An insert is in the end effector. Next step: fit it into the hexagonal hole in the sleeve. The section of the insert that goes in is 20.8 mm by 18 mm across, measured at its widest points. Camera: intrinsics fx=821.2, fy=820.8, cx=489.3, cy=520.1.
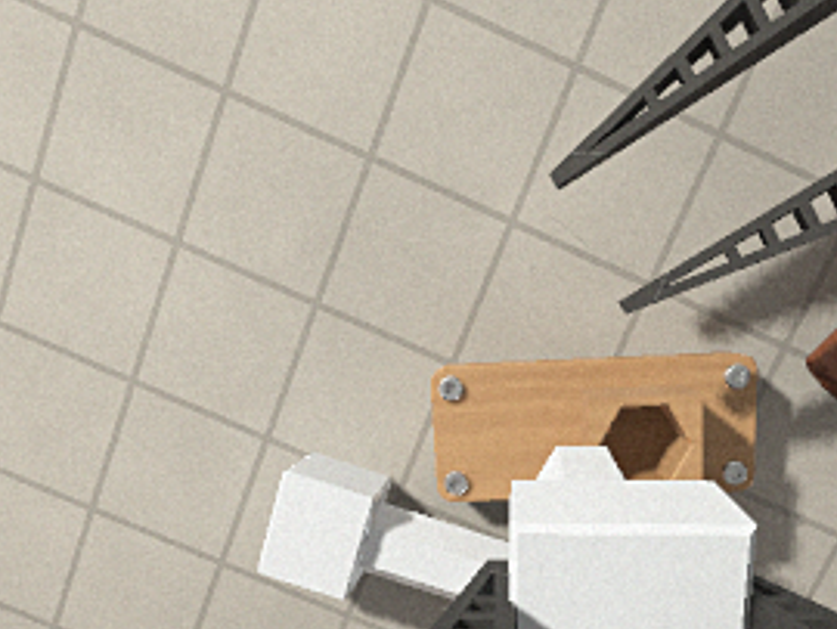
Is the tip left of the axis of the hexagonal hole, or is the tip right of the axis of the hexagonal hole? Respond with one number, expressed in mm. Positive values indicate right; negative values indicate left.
-16.2
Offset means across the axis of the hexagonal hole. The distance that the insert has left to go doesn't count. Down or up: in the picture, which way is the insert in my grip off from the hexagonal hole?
down
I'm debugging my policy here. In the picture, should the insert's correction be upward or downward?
Upward
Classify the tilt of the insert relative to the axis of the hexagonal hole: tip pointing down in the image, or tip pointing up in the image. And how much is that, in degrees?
Up, 2 degrees
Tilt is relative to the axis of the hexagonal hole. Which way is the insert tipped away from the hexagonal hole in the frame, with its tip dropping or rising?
rising
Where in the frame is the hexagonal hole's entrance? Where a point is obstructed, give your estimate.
[645, 446]
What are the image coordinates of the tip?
[579, 487]
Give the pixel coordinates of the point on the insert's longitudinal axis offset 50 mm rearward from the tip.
[603, 560]
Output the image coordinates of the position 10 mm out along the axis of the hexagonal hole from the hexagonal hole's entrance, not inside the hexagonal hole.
[652, 453]
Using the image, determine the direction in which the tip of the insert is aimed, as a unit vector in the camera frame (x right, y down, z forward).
[0.03, -0.27, 0.96]
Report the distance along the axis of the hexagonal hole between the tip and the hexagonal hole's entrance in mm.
Hard to tell from nearly end-on: probably 11 to 31 mm. A look from the side would settle it.
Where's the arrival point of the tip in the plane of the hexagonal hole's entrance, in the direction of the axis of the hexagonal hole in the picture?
[575, 473]
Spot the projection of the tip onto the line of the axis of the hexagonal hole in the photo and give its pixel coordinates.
[656, 458]
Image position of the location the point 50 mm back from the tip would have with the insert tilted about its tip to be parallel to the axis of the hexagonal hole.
[601, 551]
